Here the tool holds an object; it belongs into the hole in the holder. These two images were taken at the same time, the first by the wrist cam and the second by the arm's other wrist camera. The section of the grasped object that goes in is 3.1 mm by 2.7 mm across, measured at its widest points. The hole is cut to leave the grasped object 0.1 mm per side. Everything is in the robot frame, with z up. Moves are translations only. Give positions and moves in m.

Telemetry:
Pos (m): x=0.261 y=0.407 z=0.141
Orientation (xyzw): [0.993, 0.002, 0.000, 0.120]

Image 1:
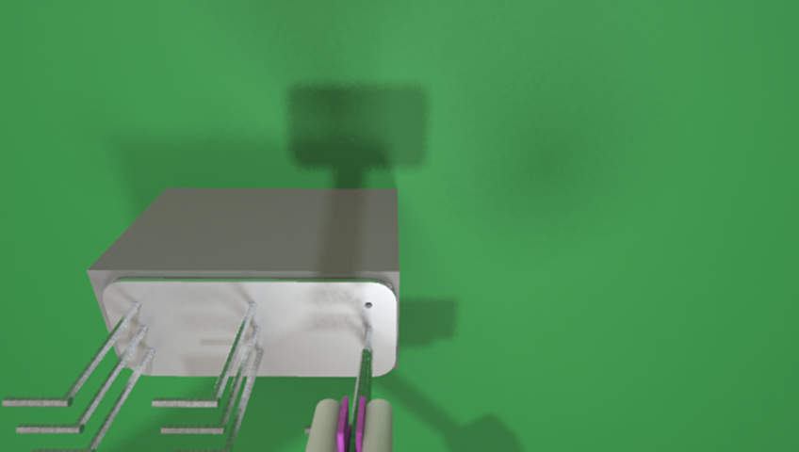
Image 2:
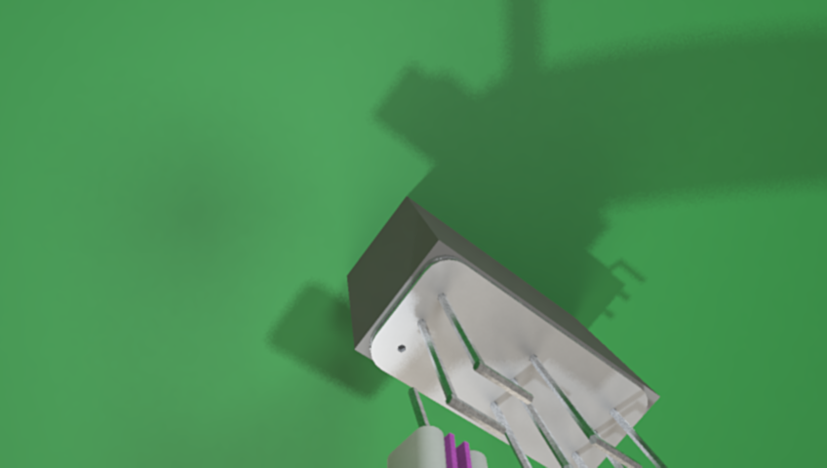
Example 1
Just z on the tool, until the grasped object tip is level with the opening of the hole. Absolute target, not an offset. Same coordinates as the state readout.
x=0.261 y=0.407 z=0.114
